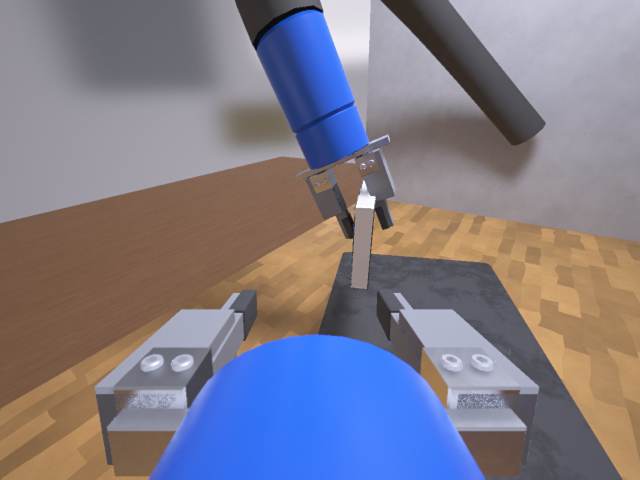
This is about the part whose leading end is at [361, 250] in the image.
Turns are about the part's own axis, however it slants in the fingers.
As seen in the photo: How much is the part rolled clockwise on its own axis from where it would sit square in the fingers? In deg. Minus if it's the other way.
24.2

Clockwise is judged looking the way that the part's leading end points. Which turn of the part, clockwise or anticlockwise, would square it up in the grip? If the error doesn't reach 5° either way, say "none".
clockwise

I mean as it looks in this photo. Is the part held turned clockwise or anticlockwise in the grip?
clockwise
